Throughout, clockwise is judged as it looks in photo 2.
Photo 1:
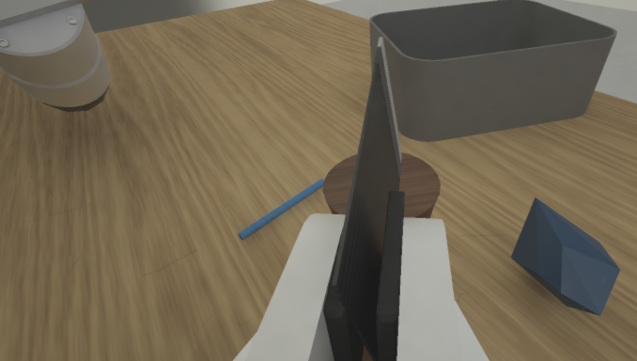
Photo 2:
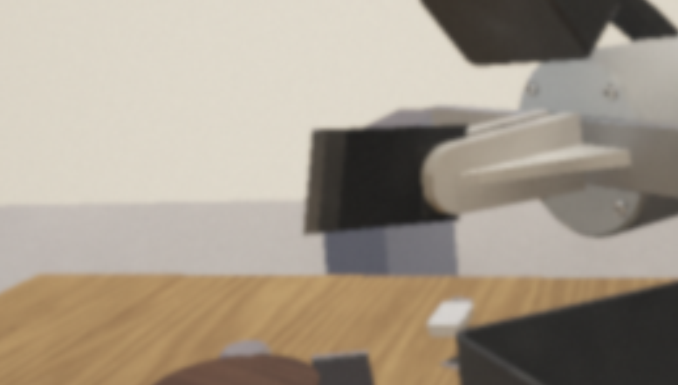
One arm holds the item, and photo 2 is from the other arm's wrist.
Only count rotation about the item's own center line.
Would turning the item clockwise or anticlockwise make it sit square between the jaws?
anticlockwise

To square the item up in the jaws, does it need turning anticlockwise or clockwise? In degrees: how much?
8° anticlockwise

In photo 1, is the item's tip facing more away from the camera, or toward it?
away

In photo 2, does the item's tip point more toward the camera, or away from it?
toward
